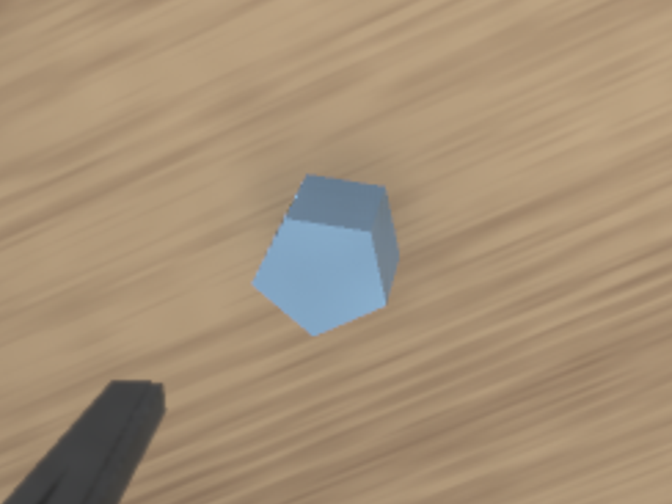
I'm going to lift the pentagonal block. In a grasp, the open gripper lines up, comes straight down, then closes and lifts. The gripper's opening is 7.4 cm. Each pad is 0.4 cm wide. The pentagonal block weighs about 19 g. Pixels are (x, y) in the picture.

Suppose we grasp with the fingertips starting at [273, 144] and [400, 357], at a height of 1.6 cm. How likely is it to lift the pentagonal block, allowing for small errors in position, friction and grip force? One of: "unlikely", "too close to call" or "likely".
likely
